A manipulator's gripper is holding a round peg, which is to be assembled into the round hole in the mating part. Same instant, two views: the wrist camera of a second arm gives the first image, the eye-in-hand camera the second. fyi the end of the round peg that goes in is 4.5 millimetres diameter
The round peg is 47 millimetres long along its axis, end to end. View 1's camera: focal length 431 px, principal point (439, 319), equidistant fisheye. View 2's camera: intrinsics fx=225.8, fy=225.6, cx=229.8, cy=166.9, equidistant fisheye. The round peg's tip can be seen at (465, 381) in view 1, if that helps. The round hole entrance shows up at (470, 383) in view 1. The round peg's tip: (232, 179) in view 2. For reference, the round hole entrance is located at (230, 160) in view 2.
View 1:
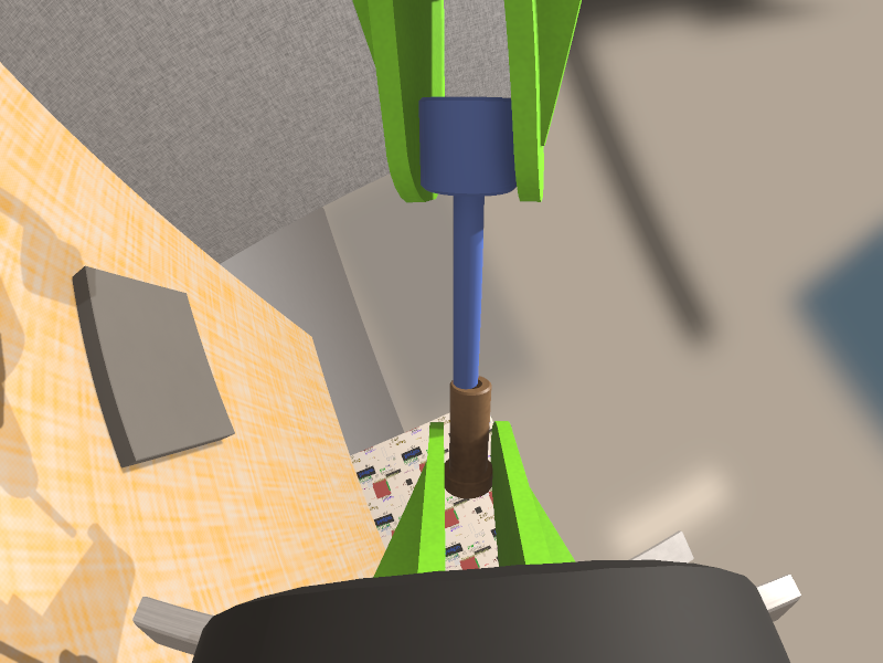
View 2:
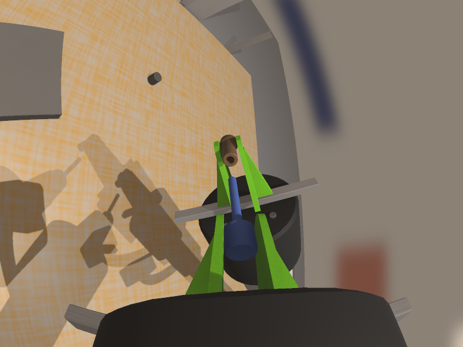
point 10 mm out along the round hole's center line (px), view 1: (471, 337)
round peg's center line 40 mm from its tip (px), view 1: (469, 146)
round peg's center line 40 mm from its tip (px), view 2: (239, 239)
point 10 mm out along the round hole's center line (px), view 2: (230, 168)
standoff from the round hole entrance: 5.4 mm
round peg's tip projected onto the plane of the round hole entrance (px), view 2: (231, 174)
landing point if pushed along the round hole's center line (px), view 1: (464, 407)
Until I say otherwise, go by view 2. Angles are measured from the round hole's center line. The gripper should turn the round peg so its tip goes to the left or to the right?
So the tip goes to the right.
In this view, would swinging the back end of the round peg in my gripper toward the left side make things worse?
No
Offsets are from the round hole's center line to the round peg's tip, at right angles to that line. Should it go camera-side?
Yes.
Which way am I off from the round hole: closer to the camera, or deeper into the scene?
Deeper into the scene.
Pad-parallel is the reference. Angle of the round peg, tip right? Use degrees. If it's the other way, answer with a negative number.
-4.1
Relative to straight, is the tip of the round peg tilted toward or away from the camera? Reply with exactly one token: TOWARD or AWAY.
TOWARD
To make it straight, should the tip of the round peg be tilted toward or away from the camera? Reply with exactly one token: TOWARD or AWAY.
AWAY
